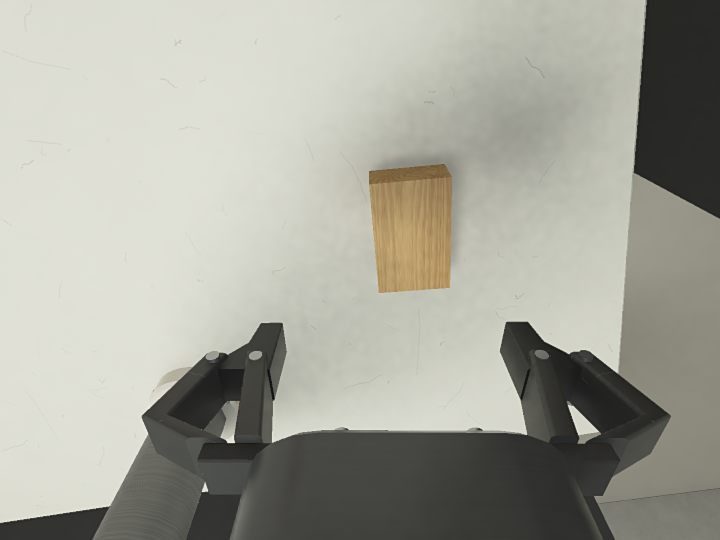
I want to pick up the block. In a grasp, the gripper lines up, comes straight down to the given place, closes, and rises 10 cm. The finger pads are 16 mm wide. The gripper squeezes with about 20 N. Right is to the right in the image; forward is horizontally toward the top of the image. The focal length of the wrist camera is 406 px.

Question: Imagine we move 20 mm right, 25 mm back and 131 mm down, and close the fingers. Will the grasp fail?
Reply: No
